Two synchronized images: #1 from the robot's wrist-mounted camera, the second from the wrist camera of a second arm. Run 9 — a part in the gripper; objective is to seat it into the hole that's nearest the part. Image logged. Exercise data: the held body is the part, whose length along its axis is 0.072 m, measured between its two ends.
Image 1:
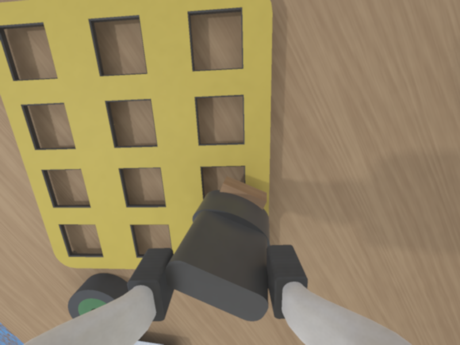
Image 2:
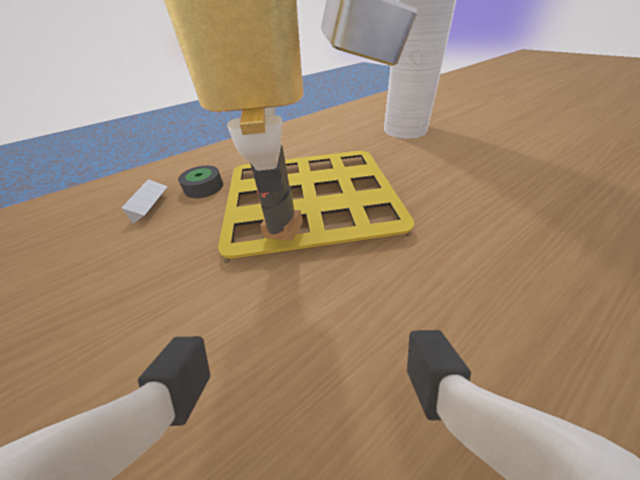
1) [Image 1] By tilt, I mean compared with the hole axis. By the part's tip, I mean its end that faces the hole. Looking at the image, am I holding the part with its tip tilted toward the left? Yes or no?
No

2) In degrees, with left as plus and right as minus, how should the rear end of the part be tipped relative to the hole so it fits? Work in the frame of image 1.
-5°

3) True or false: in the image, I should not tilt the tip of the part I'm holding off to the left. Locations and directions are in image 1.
False

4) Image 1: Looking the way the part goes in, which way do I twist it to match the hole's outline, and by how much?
Counterclockwise, 23°

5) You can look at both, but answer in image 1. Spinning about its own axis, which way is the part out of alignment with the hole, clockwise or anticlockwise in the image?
It's out clockwise.

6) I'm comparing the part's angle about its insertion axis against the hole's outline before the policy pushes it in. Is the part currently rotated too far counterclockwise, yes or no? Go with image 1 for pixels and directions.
No.

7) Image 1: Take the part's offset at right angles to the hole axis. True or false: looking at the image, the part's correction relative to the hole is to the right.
False

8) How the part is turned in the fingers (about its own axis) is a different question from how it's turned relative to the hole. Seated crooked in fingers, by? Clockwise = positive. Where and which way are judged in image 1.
+23°

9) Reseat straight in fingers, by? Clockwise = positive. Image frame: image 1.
-23°

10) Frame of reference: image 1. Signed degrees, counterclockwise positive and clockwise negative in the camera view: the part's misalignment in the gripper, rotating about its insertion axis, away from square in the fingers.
-23°

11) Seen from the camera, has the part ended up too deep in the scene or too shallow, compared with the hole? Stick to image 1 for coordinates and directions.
Too deep

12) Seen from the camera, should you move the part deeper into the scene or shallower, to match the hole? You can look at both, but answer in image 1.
Shallower

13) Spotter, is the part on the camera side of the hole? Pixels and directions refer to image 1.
No

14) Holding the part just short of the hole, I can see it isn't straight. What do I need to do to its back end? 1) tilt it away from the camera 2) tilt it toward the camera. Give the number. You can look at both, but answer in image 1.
2

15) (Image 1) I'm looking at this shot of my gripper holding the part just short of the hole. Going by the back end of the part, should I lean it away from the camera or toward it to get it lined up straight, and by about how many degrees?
Toward the camera, 2°
